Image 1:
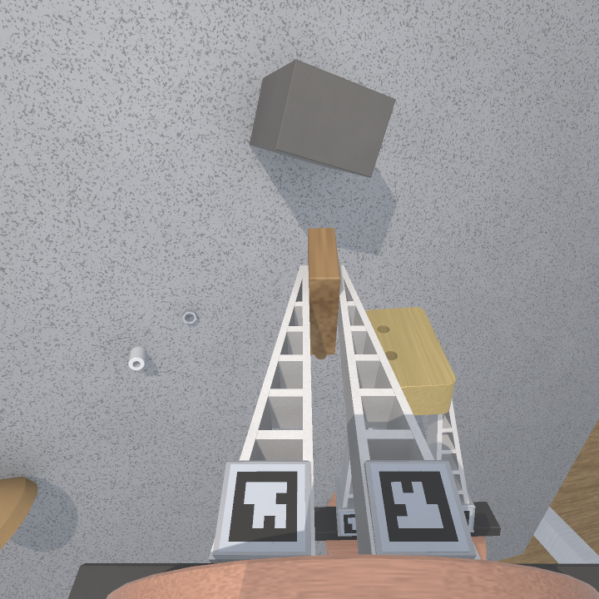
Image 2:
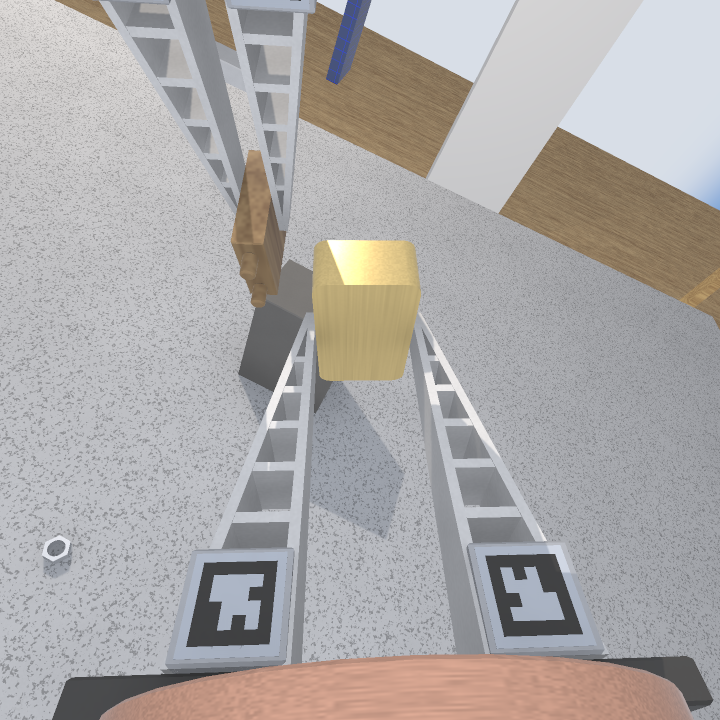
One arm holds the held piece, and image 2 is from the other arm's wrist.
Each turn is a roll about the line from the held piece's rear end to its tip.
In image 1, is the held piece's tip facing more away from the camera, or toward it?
away
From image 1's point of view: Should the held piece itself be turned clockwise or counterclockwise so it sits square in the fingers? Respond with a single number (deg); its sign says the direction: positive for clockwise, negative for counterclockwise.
0
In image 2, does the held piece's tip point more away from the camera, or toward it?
toward
